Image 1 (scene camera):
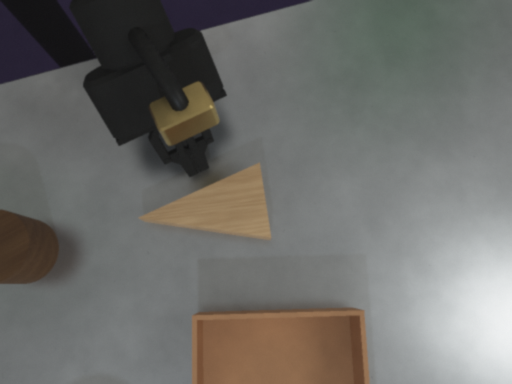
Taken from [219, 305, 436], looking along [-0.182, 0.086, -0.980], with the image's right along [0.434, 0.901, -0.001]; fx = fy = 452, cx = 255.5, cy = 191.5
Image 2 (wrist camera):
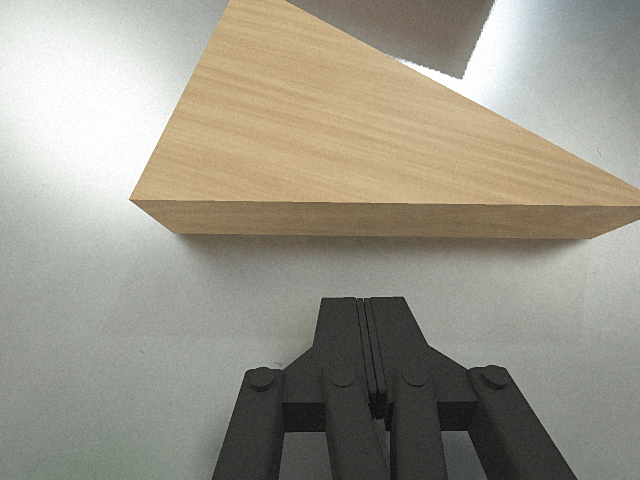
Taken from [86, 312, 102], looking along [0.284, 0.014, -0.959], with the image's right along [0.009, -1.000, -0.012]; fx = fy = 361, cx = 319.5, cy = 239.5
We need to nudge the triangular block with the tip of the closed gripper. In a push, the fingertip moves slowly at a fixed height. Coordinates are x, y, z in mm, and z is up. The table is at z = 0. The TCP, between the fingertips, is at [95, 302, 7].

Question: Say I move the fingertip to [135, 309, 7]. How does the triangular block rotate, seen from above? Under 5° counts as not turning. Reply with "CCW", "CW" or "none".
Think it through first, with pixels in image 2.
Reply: The push goes from [362, 310] to [333, 173].
In image 2, it goes mostly up.
The center of mass is at [335, 144]. Projected to the push's height, it's at [334, 155].
The push's line passes through the center of mass.
Pushing up, through the center of mass, slides it with almost no turn.
Answer: none
